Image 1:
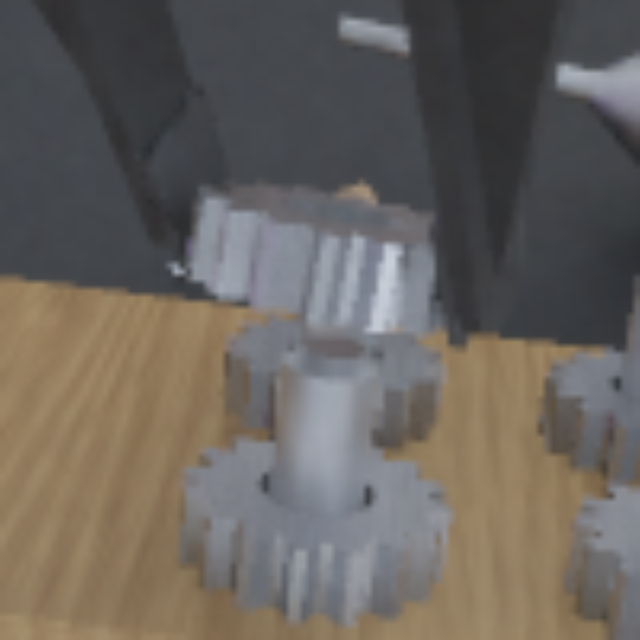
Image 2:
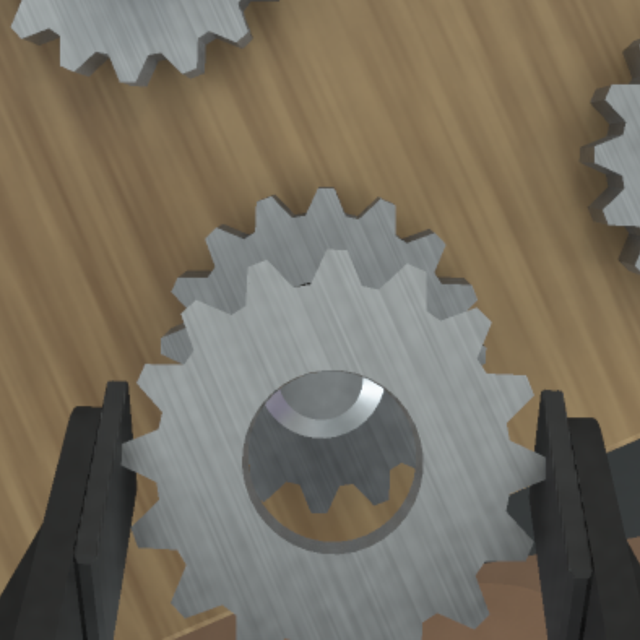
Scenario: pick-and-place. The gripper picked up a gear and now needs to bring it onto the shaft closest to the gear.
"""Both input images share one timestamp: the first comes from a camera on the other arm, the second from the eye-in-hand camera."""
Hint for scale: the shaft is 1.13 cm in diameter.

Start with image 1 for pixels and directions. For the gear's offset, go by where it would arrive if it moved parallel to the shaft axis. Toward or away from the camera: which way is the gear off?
Toward the camera
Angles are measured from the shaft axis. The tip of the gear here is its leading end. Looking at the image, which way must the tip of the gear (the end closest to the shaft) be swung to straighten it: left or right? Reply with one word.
right
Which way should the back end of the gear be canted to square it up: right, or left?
It should be canted left.
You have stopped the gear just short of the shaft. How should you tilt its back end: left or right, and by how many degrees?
Left, 4°
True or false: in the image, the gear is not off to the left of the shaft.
False
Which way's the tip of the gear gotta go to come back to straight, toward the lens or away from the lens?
Away
